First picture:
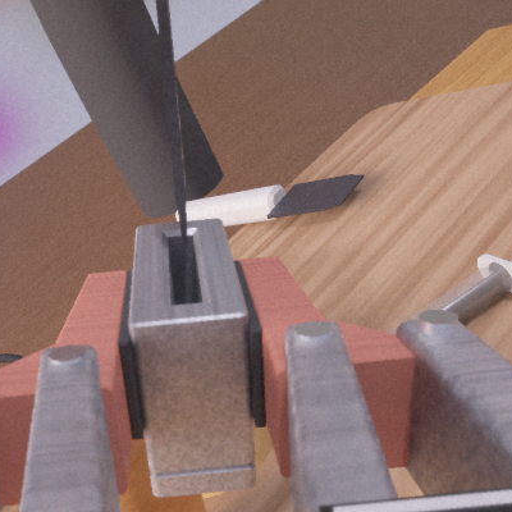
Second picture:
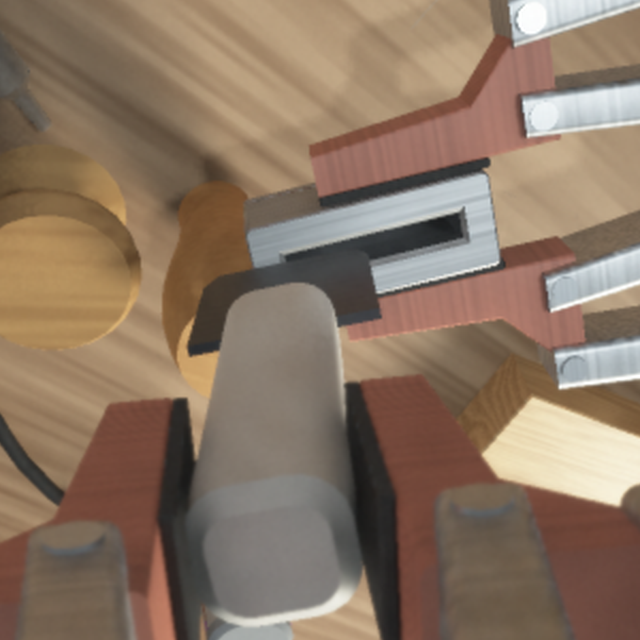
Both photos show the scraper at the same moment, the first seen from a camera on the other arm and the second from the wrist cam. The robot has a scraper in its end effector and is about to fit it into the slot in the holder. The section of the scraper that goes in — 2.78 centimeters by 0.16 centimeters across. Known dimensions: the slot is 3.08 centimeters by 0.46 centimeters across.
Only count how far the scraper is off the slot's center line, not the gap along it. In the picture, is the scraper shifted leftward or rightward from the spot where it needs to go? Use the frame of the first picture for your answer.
It's shifted rightward.
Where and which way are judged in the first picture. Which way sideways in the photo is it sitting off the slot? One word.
right
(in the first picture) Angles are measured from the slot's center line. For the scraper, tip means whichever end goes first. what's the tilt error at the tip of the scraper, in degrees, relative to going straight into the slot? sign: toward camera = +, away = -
+3.5°
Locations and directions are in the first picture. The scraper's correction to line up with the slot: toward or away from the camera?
Toward
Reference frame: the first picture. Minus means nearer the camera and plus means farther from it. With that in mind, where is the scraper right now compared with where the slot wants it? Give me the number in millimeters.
+15.3 mm
